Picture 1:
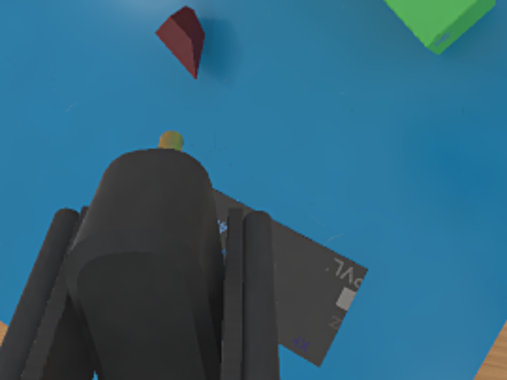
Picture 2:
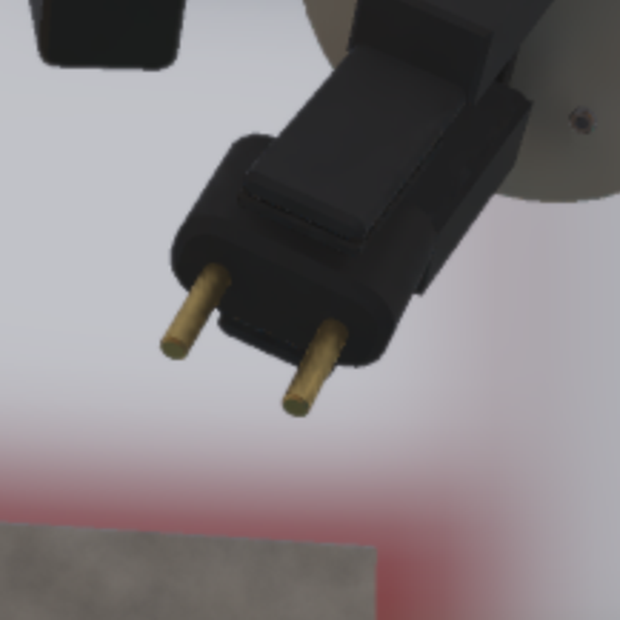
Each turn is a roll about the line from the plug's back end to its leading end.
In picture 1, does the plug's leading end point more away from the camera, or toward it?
Away
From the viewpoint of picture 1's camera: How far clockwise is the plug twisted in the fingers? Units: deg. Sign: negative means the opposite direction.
-7
